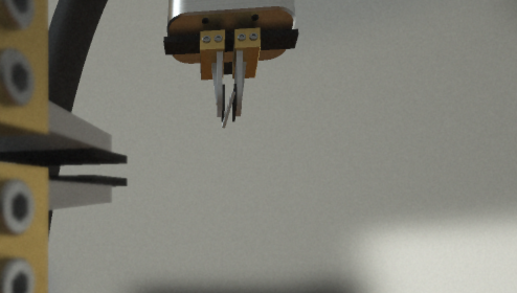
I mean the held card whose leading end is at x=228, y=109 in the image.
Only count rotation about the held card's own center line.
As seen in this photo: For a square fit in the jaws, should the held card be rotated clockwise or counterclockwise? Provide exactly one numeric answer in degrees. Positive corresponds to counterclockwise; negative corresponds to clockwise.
15
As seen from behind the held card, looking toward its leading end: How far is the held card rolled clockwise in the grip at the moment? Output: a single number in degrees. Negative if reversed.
-15
